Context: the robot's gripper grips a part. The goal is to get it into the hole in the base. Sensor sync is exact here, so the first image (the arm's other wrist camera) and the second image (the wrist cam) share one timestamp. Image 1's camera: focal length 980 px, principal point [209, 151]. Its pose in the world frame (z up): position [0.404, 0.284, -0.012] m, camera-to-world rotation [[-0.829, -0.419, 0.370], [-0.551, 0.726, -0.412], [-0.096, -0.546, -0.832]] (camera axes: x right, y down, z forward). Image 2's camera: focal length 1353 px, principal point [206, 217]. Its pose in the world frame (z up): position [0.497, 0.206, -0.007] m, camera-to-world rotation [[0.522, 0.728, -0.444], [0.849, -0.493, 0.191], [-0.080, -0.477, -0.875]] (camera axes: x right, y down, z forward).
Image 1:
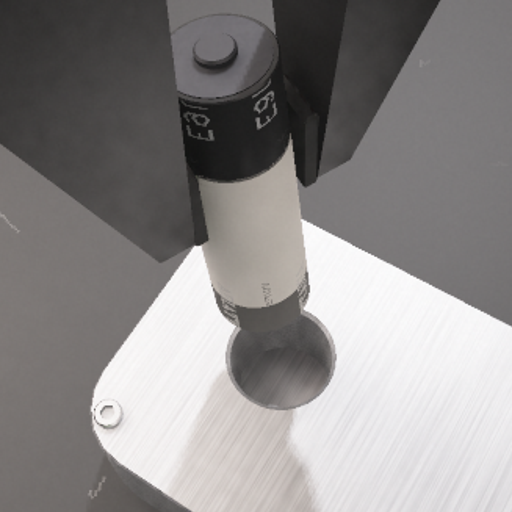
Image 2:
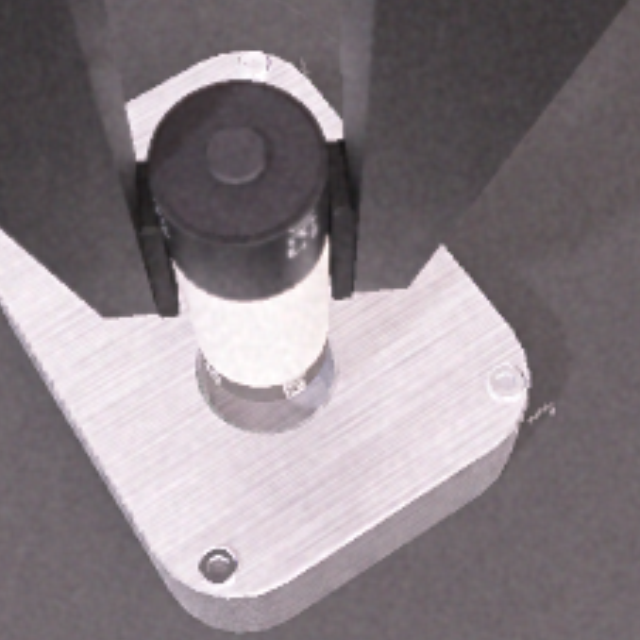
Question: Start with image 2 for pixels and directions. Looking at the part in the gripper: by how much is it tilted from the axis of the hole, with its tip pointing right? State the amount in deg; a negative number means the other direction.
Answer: 1
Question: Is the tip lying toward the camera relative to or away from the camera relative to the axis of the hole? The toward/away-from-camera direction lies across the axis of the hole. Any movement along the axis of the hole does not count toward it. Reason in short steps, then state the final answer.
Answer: Image 2: tip at [264, 340], hole at [267, 365]
Image 1: tip at [262, 291], hole at [280, 355]
Let g be the gap along the axis, d the offset away from image 2's camera, and s the offset to the right in image 2
s ≈ 0.0 mm
In image 2 it looks 2.8 mm out along the axis: 0.38 g + 0.92 d = 2.8
In image 1 it looks 9.7 mm out along the axis: 0.37 g - 0.83 d - 0.41 s = 9.7
Solving: g = 17.2 mm, d = -4.0 mm
Answer: Toward
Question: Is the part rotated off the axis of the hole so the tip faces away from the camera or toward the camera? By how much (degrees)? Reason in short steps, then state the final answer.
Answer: Tip at [264, 340]
50 mm back along its center line: [236, 158]
If it were straight, that would be at [237, 91]
The difference has a component of 64.9 px toward the camera
At about 10.75 px/mm, that's 64.9 / 10.75 = 6.0 mm
Its rear end leans asin(6.0 / 50) = 7° that way, so its tip points away from the camera
Answer: Away, 7°
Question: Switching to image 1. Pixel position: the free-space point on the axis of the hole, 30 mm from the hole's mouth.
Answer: [272, 274]
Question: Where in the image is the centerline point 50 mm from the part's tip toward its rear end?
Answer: [216, 55]
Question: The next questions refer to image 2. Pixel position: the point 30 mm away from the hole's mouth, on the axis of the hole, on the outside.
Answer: [255, 256]
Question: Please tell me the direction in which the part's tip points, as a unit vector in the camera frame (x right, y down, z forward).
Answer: [0.08, 0.37, 0.93]
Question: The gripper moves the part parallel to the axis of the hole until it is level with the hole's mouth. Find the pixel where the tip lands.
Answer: [270, 396]
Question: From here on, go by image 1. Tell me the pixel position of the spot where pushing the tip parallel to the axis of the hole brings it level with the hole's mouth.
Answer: [267, 335]
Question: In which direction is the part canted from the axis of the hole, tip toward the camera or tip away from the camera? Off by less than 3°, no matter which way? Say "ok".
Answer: Toward
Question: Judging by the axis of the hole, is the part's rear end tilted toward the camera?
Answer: No
